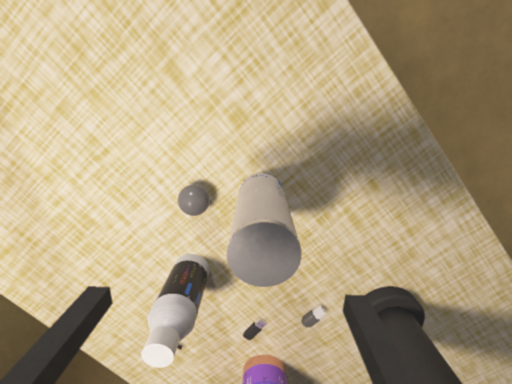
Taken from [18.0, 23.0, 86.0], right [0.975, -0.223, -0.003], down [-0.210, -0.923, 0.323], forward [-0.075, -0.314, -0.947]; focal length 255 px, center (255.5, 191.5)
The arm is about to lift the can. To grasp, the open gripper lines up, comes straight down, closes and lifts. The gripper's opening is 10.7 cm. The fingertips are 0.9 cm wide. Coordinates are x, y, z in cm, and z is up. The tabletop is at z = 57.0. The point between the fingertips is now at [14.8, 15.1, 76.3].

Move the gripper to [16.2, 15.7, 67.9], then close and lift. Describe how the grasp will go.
A finger catches its edge, and pushes it aside.
